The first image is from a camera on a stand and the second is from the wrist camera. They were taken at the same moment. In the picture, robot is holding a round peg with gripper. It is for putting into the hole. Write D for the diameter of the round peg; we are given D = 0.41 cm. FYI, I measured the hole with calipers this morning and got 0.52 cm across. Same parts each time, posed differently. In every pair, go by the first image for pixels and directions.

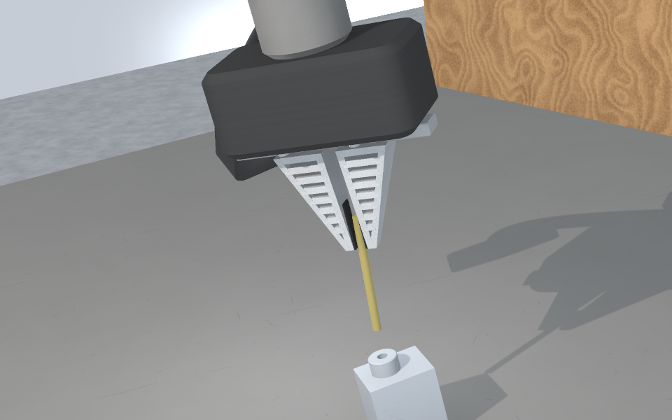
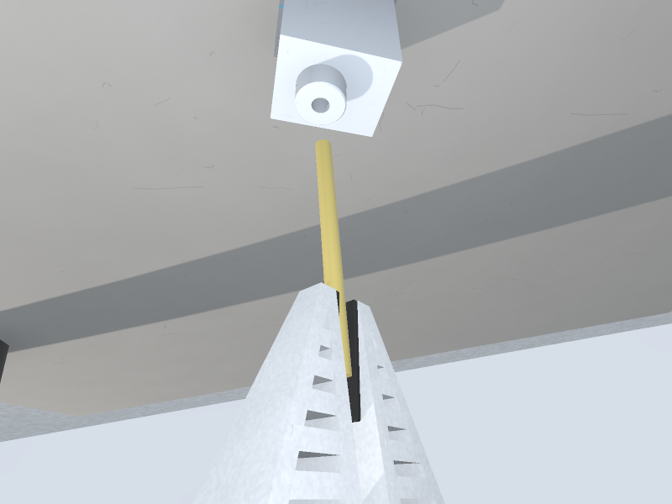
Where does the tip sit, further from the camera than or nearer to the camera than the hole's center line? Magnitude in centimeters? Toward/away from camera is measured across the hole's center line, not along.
Nearer, 0.01 cm
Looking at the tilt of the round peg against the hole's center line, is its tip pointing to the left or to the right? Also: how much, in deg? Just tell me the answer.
Left, 4°
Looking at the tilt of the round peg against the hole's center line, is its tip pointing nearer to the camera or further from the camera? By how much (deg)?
Nearer, 1°
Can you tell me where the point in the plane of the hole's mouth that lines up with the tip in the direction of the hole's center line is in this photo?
(384, 355)
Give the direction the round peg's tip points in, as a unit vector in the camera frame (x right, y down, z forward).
[0.18, 0.92, 0.35]

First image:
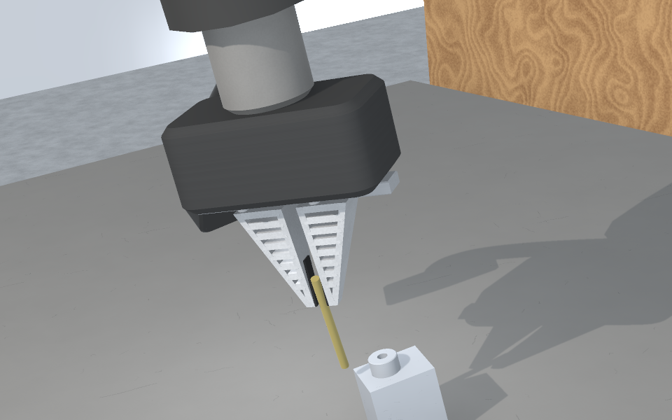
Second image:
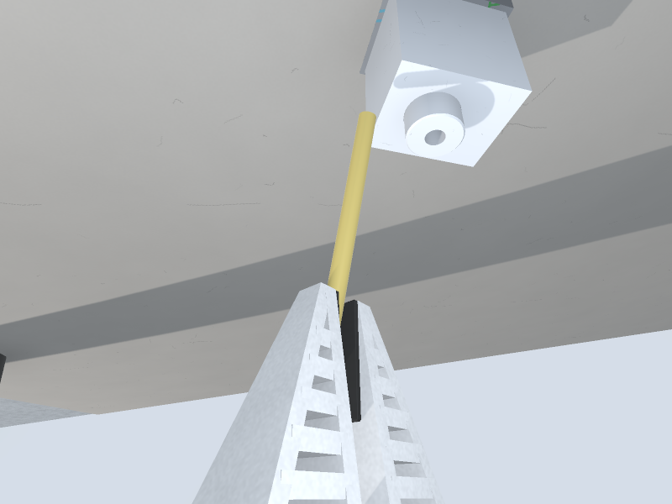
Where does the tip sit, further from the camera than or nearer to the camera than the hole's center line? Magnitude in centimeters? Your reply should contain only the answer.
Nearer, 0.06 cm
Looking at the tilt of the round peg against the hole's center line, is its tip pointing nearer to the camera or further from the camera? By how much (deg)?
Further, 18°
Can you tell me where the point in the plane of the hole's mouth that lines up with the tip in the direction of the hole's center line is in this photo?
(345, 367)
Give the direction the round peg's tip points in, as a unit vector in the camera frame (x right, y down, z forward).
[0.23, 0.75, 0.62]

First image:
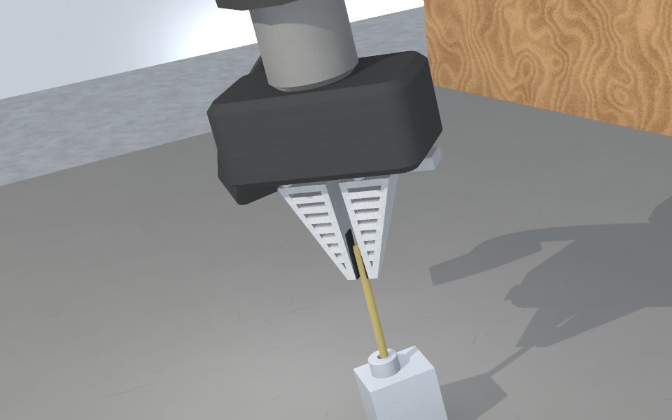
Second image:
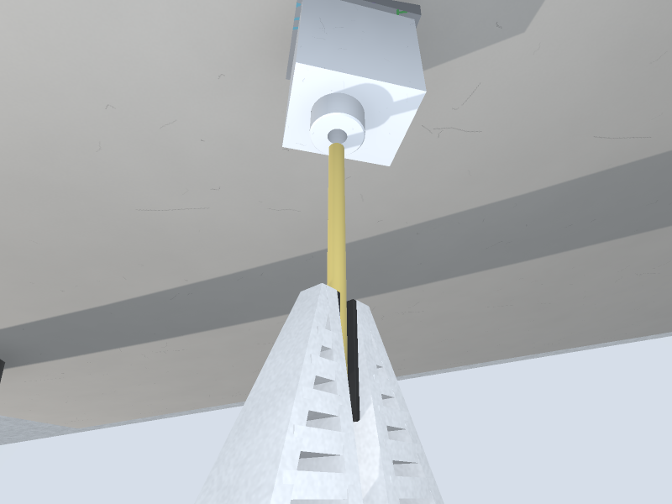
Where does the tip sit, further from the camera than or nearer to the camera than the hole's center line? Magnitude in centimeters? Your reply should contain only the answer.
Nearer, 0.27 cm
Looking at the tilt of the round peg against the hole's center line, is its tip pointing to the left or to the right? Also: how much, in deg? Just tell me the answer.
Left, 1°
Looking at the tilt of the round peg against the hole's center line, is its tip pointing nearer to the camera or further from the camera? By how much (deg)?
0°
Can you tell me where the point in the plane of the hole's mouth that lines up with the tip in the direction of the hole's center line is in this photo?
(385, 358)
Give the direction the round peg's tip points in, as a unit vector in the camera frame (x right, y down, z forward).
[0.23, 0.90, 0.36]
